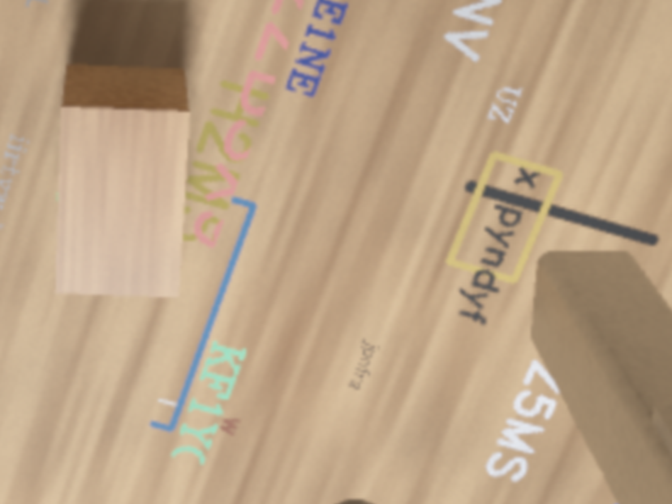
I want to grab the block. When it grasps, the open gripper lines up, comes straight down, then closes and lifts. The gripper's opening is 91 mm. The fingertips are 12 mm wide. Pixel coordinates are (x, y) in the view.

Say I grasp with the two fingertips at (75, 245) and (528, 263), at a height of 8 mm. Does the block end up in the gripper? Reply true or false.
false
